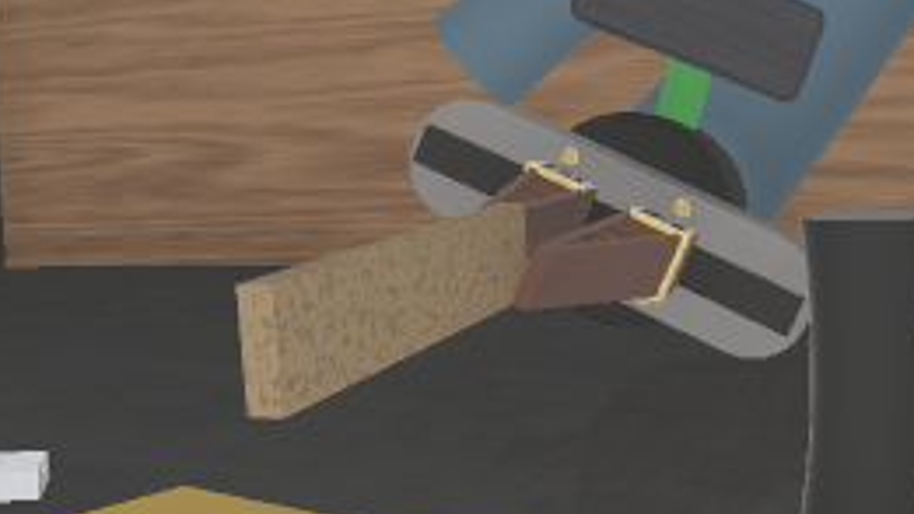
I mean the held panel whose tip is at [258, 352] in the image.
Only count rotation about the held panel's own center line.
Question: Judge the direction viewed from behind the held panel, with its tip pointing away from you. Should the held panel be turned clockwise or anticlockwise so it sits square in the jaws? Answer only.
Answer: Anticlockwise

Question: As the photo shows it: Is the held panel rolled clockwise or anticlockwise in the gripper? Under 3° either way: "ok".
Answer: Anticlockwise

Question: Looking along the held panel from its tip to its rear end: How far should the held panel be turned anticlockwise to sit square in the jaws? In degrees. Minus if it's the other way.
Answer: -26.2

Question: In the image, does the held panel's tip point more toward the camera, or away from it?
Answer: Toward

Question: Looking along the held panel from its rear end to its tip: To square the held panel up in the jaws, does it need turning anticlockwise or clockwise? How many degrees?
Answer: 26.2° anticlockwise
